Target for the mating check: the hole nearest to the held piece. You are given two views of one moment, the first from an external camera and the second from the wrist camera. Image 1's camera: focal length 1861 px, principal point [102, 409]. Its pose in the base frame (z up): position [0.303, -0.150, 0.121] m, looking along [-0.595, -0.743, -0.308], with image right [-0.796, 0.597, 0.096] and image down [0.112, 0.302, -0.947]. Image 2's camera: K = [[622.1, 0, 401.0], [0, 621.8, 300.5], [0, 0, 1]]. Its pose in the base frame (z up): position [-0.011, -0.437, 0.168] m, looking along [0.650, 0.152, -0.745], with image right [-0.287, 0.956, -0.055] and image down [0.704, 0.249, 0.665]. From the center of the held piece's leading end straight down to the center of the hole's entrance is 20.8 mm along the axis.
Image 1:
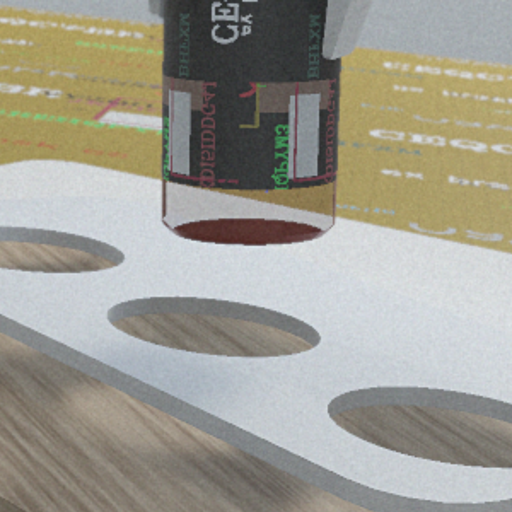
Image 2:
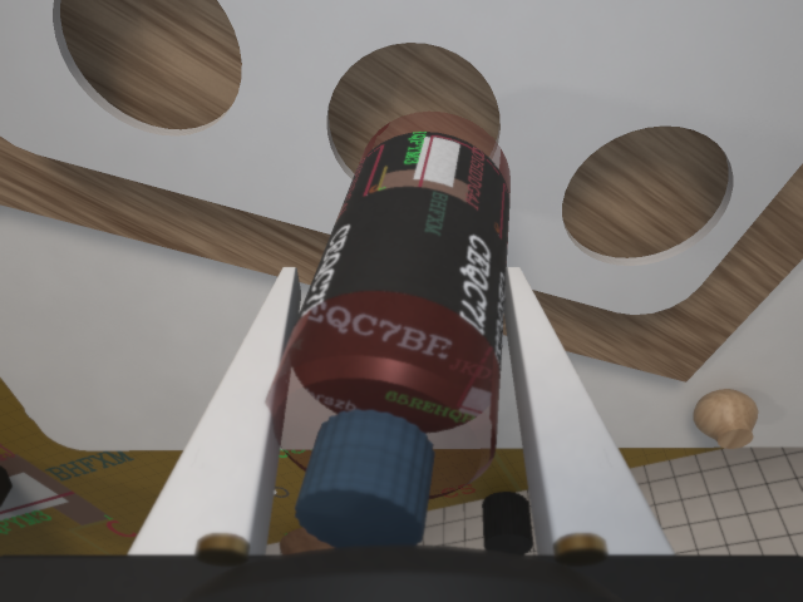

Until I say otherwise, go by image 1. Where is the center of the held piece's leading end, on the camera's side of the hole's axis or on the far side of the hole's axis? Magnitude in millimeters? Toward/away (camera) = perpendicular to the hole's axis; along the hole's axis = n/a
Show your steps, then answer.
Image 1: leading end at [247, 231], hole at [213, 325]
Image 2: leading end at [434, 177], hole at [412, 131]
Let g be the gap along the axis, d the offset away from image 1's camera, and s the offset to the right in image 1
s ≈ 4.6 mm
In image 1 it looks 19.1 mm out along the axis: 0.97 g + 0.26 d = 19.1
In image 2 it looks 9.7 mm out along the axis: 0.45 g - 0.73 d - 0.51 s = 9.7
Solving: g = 20.7 mm, d = -3.7 mm
Final answer: 3.7 mm to the camera's side
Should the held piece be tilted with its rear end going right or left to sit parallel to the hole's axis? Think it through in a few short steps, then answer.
Leading end at [247, 231]
30 mm back along its center line: [251, 76]
If it were straight, that would be at [266, 78]
The difference has a component of 15.5 px left
At about 5.23 px/mm, that's 15.5 / 5.23 = 3.0 mm
Its rear end leans asin(3.0 / 30) = 6° that way, so its leading end points right
Final answer: right
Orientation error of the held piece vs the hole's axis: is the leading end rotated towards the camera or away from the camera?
towards
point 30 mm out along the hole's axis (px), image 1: [230, 179]
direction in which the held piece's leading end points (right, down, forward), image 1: [0.00, 0.96, 0.27]
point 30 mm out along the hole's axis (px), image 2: [407, 195]
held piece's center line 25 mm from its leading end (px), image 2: [420, 245]
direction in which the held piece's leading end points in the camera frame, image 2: [0.16, -0.68, 0.72]
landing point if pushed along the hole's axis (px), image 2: [436, 135]
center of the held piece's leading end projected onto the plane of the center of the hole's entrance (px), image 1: [235, 332]
